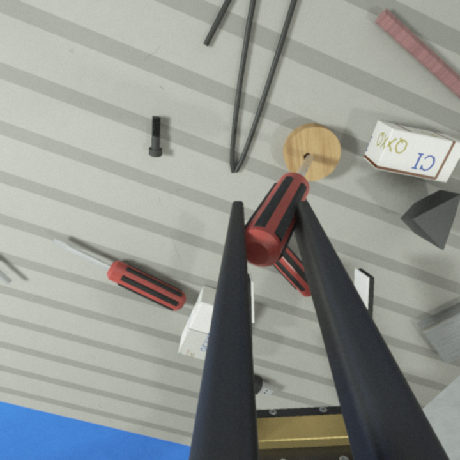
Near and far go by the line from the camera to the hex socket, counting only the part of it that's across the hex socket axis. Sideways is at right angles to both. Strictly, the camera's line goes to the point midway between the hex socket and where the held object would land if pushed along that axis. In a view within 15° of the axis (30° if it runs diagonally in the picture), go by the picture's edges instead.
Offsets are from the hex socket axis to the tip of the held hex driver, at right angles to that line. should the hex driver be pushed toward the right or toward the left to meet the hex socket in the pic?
toward the left
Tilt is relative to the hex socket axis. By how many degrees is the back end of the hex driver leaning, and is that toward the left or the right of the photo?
18°, toward the left.
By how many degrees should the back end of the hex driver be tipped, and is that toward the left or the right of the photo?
18°, toward the right.
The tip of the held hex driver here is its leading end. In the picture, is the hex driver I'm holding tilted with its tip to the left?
No
